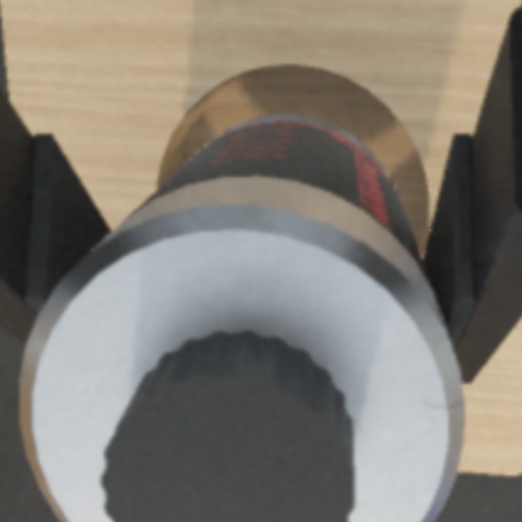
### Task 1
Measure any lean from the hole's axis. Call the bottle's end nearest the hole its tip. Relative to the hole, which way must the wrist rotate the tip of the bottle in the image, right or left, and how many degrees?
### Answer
Right, 5 degrees
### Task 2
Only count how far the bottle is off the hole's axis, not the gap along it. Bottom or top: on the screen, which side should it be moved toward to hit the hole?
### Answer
top
